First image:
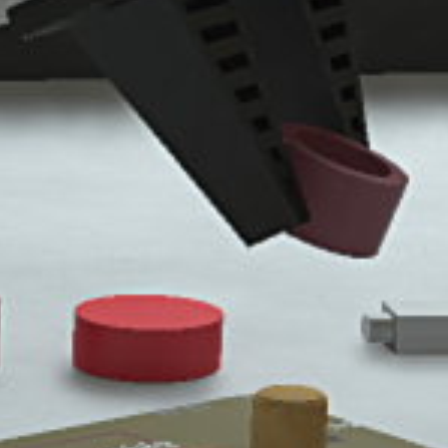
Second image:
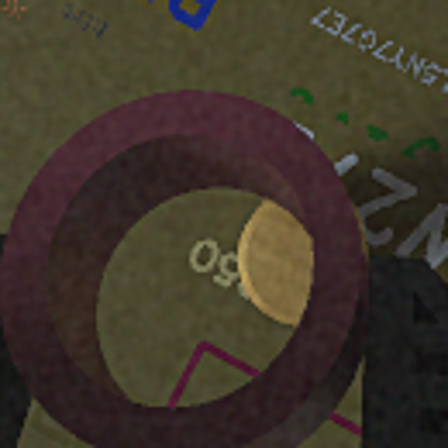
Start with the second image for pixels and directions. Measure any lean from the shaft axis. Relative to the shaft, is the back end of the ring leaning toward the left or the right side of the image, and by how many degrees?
Toward the left side, 3.6 degrees
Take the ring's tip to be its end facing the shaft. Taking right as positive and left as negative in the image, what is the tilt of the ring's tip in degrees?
3.6°
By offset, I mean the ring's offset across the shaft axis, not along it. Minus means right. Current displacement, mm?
6.5 mm
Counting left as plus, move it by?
-6.5 mm
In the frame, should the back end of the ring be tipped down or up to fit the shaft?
down
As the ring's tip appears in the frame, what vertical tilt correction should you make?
Tip tilted up
